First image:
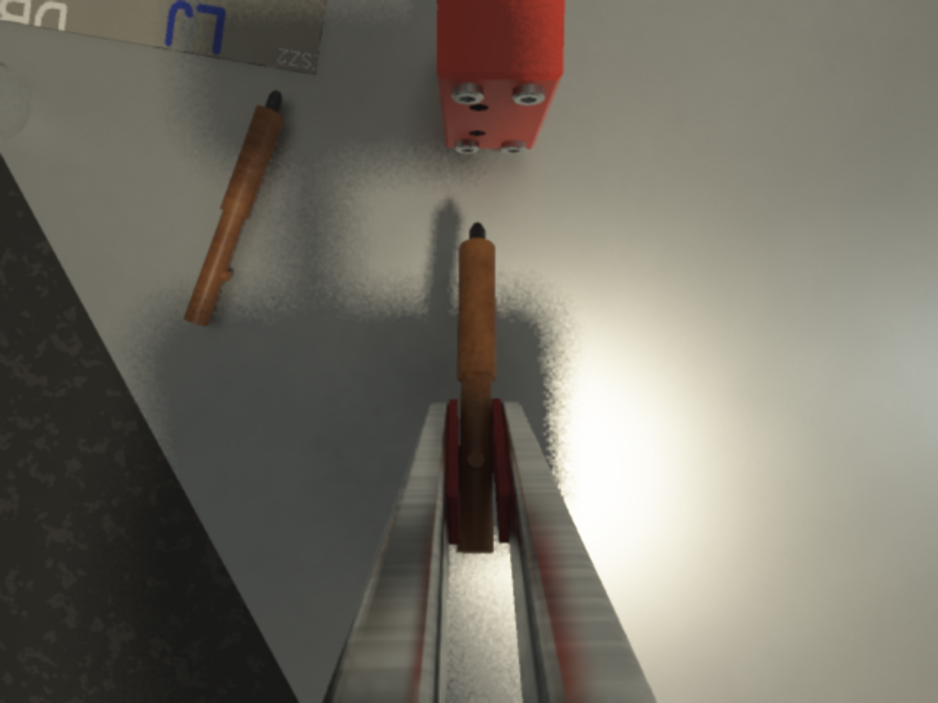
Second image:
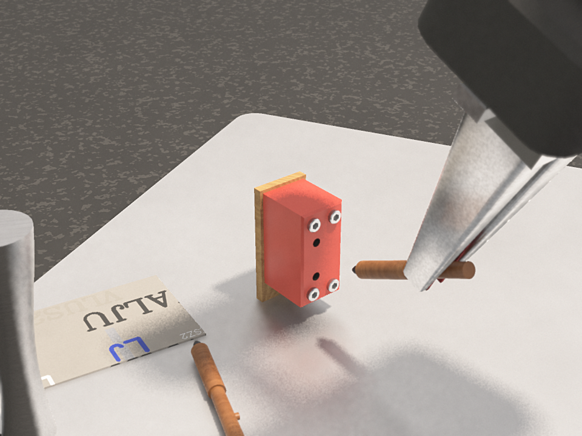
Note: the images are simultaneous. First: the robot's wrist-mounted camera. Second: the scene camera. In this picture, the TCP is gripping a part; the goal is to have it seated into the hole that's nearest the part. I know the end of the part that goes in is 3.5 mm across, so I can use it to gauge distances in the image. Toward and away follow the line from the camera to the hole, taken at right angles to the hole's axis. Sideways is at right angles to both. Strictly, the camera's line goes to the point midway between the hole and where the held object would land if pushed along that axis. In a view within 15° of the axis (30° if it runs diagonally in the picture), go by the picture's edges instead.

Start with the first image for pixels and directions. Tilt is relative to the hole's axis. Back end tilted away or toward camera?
toward

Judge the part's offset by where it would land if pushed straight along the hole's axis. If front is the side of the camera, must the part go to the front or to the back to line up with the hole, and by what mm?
To the front, 2.1 mm.

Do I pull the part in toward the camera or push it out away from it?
Pull it in toward the camera, 2.1 mm.
